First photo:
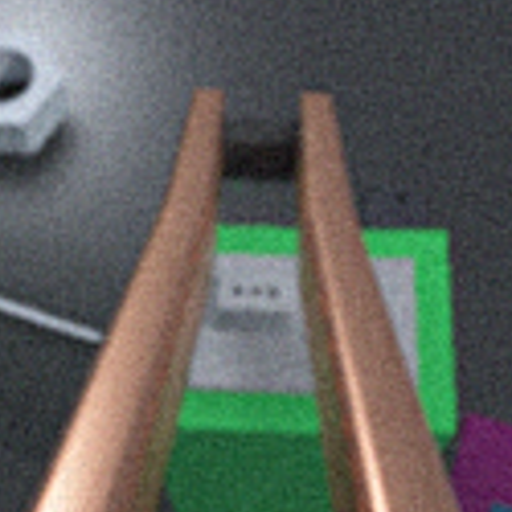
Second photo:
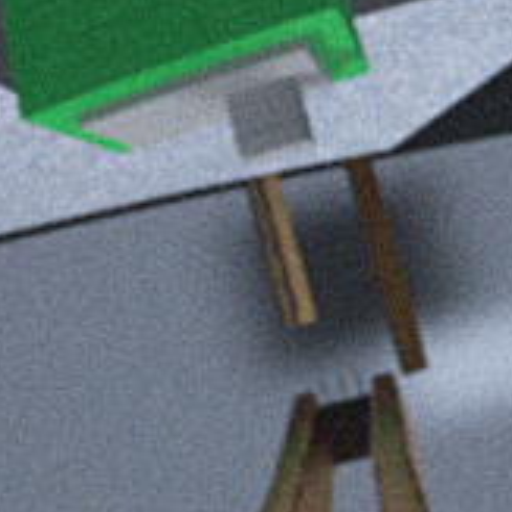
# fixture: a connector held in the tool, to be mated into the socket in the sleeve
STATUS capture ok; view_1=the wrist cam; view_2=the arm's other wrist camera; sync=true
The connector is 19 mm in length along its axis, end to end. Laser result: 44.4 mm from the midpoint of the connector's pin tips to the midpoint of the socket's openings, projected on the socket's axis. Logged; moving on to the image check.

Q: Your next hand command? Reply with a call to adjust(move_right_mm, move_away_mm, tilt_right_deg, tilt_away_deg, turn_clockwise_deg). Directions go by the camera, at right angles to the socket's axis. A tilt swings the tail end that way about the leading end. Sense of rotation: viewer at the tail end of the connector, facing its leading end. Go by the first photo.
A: adjust(0.0, -0.1, 0, 0, 0)
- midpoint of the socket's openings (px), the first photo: (255, 291)
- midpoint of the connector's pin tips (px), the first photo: (258, 188)
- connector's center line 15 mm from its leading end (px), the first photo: (260, 142)
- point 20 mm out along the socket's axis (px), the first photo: (256, 250)
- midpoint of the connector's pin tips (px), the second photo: (337, 368)
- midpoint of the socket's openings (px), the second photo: (279, 154)
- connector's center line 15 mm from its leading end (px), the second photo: (356, 440)
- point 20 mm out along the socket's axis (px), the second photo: (304, 249)
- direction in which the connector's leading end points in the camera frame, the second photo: [-0.26, -0.97, 0.02]
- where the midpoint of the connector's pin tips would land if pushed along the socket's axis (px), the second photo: (279, 154)
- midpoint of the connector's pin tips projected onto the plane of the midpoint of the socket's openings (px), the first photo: (255, 291)
